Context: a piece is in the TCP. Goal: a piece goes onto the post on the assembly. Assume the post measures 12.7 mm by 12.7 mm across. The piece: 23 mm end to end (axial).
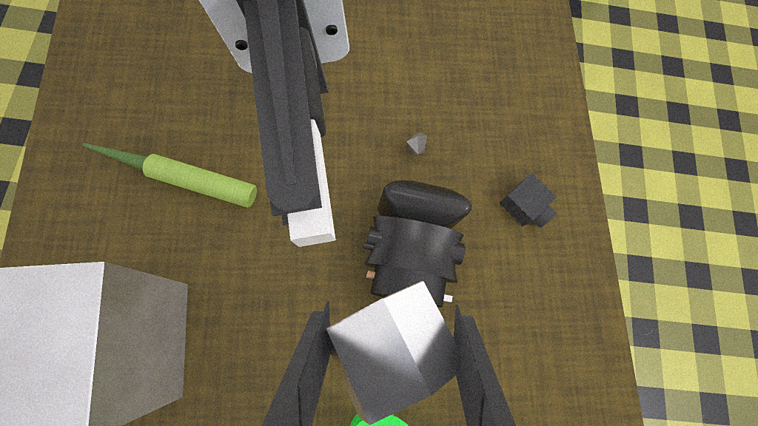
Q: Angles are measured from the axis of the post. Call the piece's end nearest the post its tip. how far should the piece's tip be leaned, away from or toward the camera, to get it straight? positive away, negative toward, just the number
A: -2.5°

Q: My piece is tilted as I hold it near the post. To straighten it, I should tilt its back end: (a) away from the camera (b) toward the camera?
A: a

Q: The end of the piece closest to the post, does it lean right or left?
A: It leans left.

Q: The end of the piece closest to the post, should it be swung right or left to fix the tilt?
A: It should be swung right.

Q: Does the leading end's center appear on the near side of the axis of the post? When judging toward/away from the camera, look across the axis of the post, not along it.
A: yes

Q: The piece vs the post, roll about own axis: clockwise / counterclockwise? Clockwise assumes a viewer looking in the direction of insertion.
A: clockwise

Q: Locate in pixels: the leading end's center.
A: (371, 308)

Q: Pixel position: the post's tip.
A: (314, 240)

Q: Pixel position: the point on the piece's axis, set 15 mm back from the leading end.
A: (397, 362)

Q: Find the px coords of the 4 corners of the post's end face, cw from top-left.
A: (289, 240), (330, 232), (336, 240), (299, 246)

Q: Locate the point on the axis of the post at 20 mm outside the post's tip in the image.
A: (322, 302)

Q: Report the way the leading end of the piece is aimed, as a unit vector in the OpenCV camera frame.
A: [-0.45, -0.86, 0.25]

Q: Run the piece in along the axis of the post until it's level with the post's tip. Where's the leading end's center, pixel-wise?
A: (356, 217)

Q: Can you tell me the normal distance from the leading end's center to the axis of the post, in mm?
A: 25
